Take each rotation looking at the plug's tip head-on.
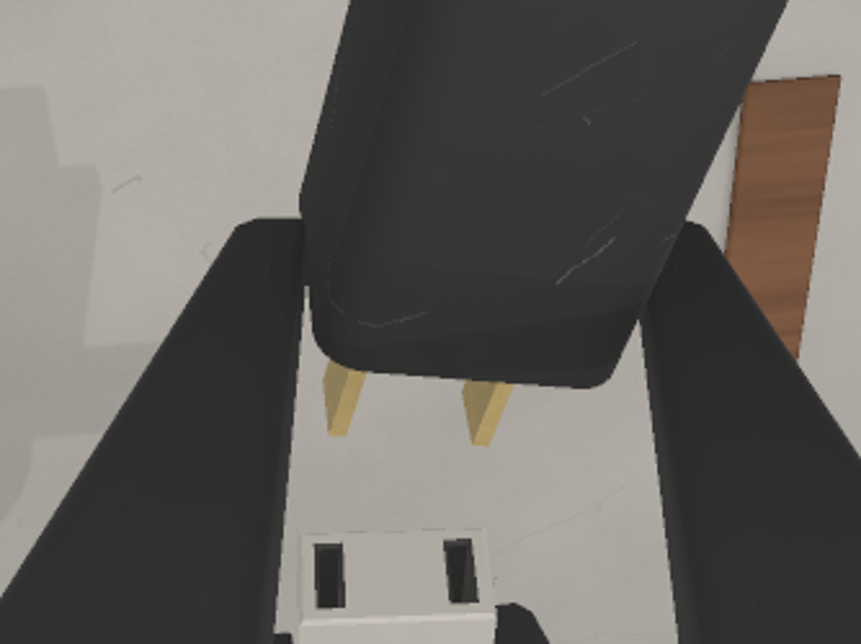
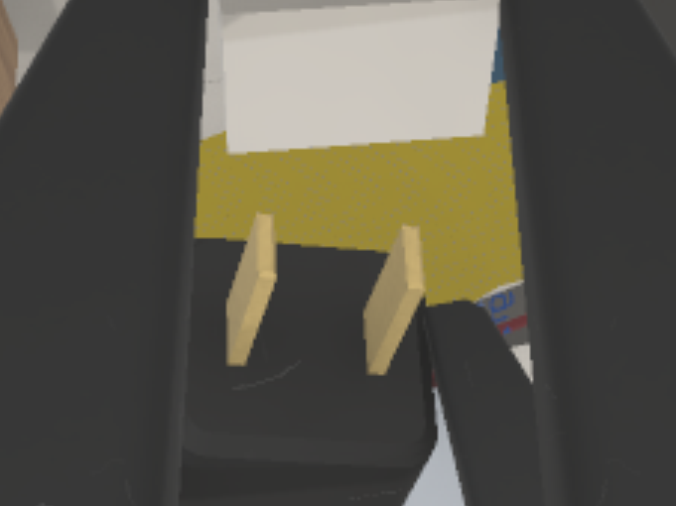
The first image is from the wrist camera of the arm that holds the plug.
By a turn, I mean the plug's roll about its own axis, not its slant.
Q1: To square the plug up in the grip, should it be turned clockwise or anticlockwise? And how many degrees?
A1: anticlockwise, 8°

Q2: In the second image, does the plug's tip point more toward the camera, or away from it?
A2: toward
